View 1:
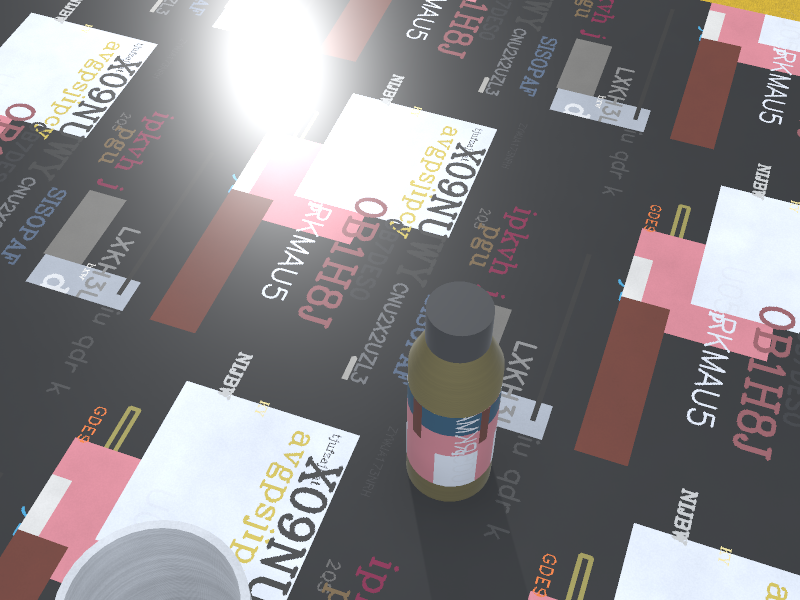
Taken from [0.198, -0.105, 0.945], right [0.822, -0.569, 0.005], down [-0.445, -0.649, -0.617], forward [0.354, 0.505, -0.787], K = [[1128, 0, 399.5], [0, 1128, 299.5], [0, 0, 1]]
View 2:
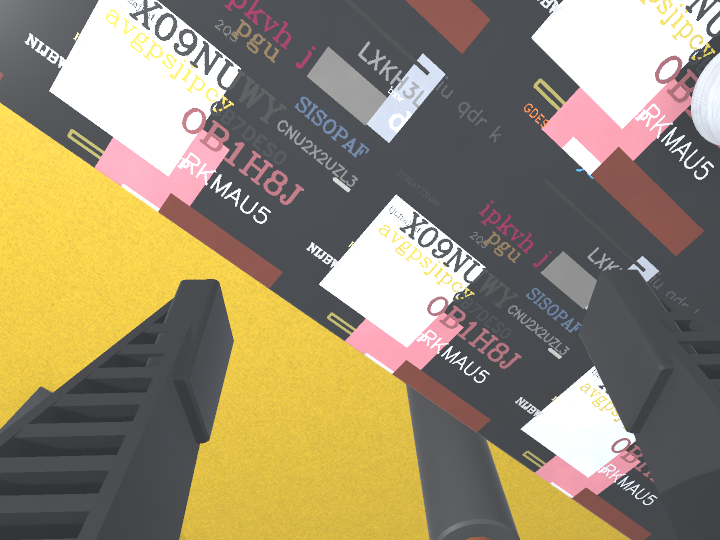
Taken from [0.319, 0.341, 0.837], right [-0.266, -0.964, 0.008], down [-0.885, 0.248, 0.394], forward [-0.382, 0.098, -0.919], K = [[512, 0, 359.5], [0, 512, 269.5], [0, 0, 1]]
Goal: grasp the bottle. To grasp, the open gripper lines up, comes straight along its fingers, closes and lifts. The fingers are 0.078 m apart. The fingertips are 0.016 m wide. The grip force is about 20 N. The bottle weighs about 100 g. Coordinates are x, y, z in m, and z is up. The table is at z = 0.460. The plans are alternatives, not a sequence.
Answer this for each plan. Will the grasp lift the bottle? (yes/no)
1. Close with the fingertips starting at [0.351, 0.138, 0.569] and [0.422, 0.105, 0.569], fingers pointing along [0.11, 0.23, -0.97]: yes
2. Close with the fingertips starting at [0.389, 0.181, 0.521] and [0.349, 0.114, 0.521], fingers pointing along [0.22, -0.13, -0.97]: no
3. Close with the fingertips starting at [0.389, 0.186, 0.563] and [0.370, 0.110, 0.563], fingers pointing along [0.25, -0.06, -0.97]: no
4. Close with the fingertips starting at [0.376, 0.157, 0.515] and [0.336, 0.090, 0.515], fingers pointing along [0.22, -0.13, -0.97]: no
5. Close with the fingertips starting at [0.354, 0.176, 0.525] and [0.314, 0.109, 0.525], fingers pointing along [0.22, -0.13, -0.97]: no
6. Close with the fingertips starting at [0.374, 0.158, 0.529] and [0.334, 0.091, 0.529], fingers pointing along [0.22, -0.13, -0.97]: no
